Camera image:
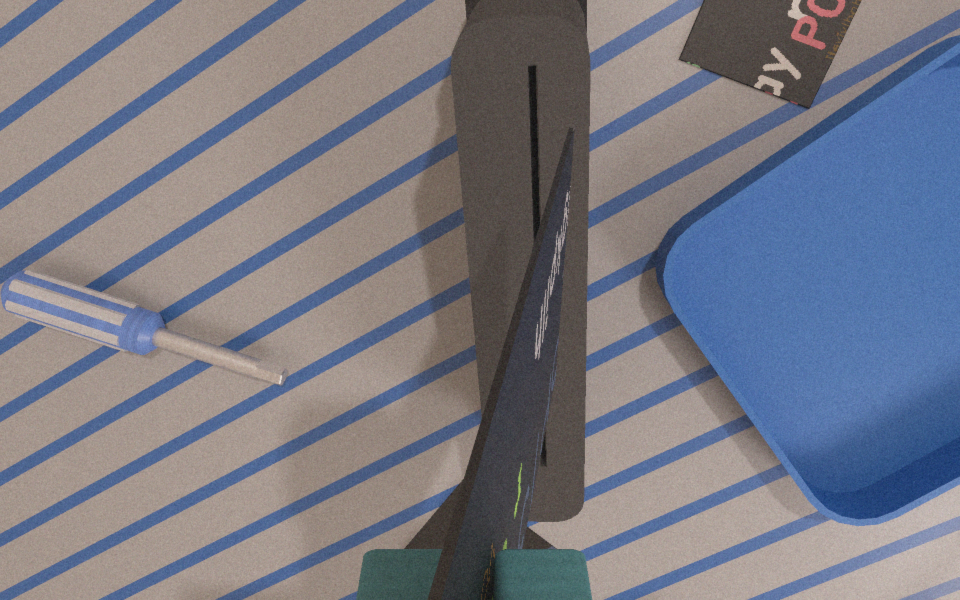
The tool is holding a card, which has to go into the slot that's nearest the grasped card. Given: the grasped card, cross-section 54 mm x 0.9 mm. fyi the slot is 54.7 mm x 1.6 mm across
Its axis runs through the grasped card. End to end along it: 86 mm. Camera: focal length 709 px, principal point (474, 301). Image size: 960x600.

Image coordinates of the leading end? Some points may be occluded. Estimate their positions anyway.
(561, 266)
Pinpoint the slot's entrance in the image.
(535, 187)
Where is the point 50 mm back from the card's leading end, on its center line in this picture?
(515, 471)
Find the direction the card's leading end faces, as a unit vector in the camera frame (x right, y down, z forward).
[0.22, -0.56, 0.80]
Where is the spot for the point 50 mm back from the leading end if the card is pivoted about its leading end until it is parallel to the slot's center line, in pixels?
(562, 464)
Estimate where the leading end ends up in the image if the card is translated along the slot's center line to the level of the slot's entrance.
(561, 185)
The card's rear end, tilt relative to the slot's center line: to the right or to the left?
left
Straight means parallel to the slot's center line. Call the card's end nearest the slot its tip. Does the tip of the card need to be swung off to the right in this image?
No.
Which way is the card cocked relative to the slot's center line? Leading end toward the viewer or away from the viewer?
toward
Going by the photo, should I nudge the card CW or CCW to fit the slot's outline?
Nudge it 4.1° CCW.
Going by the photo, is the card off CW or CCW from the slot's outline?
It's off 4.1° CW.
